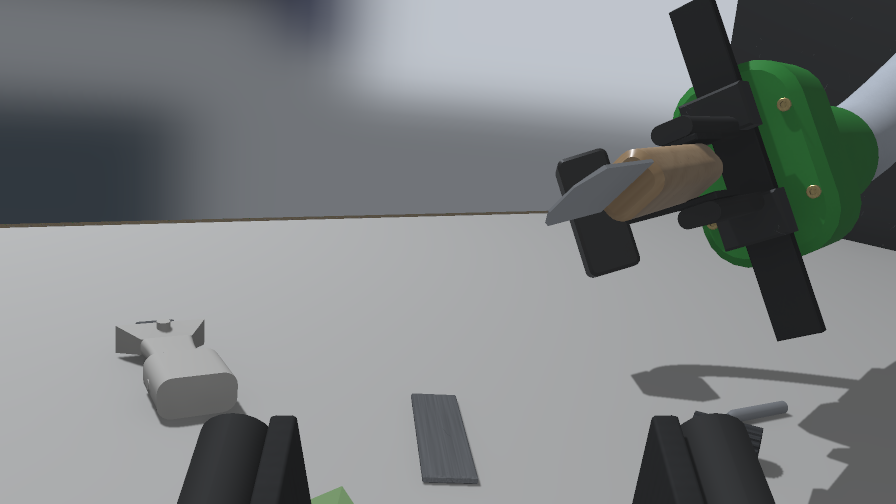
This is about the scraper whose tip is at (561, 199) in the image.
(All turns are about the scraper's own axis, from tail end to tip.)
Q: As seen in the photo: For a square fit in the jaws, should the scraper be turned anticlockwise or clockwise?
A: clockwise
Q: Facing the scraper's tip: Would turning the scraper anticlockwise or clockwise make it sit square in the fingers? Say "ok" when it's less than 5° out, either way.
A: clockwise
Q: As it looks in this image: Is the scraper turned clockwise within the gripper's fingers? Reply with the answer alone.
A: no
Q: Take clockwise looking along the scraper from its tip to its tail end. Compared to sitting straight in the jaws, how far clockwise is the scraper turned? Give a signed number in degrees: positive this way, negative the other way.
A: -23
